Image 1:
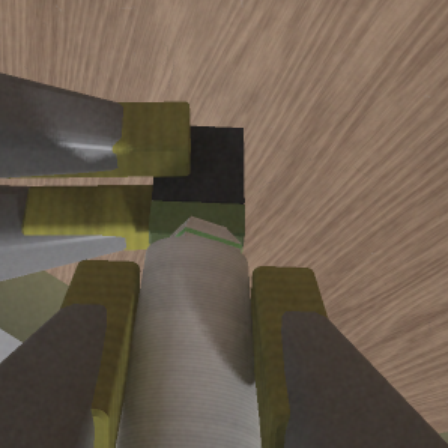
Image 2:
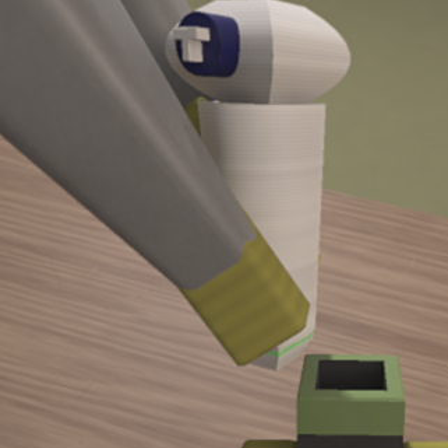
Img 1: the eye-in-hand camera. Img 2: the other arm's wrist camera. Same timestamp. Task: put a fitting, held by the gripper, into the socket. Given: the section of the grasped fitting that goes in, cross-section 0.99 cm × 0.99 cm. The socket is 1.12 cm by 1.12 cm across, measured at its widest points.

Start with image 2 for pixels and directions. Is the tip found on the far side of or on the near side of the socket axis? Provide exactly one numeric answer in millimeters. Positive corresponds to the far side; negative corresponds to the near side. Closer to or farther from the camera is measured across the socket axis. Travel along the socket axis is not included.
+1.2

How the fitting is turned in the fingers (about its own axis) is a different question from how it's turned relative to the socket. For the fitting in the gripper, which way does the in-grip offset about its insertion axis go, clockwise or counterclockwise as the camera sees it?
clockwise

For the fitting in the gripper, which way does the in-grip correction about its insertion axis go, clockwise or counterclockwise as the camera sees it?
counterclockwise

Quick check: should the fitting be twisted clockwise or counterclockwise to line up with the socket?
counterclockwise

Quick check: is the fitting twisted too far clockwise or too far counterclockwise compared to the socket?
clockwise

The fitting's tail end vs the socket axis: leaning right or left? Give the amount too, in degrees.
0°
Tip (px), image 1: [198, 230]
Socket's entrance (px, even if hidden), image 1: [195, 257]
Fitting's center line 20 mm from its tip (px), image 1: [193, 355]
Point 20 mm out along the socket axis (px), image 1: [190, 372]
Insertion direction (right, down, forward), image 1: [0.01, -0.73, 0.68]
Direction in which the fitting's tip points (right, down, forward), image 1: [0.01, -0.73, 0.68]
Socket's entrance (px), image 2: [351, 374]
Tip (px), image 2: [270, 359]
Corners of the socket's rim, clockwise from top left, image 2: [318, 359], [384, 360], [387, 390], [314, 389]
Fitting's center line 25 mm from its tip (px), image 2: [266, 205]
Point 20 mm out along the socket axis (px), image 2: [353, 255]
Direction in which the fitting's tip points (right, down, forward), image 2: [-0.03, 0.95, 0.33]
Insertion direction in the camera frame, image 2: [-0.03, 0.95, 0.33]
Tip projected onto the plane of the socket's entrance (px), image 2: [271, 372]
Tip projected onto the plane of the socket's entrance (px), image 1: [199, 218]

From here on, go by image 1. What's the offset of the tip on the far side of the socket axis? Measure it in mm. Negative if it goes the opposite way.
-13.1

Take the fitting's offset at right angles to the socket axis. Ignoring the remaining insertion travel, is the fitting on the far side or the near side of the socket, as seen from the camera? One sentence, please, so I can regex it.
It is on the near side.
